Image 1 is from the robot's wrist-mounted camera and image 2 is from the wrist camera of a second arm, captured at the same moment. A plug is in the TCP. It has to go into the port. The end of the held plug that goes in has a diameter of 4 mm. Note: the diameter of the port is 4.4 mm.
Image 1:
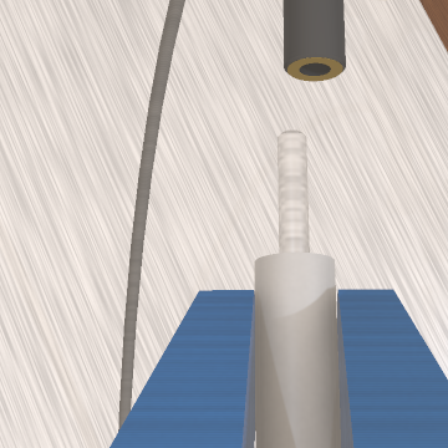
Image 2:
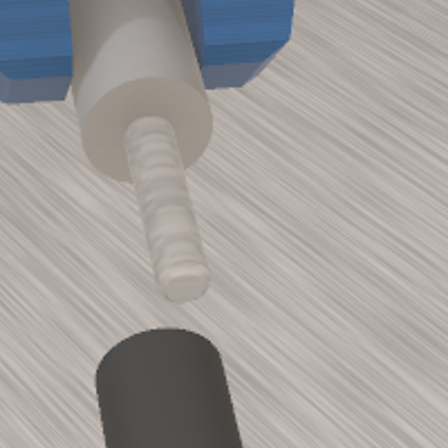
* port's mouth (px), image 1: (314, 69)
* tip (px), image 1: (291, 133)
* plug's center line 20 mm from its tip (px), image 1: (294, 277)
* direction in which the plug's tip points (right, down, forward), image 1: [-0.01, -0.94, 0.35]
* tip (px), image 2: (185, 288)
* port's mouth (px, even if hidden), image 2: (158, 370)
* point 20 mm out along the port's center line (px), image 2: (119, 181)
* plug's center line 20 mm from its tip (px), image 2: (143, 116)
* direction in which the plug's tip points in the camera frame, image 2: [0.13, 0.75, -0.65]
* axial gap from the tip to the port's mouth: 0.0091 m
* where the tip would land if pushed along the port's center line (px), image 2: (206, 378)
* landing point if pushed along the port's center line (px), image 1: (291, 73)
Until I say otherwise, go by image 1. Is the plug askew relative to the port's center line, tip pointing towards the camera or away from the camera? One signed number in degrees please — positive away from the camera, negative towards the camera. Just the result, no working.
1
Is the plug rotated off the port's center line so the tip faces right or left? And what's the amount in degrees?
1° left
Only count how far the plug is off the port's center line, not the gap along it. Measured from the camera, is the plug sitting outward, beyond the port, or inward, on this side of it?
Outward
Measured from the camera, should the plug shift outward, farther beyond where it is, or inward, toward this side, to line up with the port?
Inward
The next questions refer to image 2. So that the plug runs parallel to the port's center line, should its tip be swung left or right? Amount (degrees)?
0°
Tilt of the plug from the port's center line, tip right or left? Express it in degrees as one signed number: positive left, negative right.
0
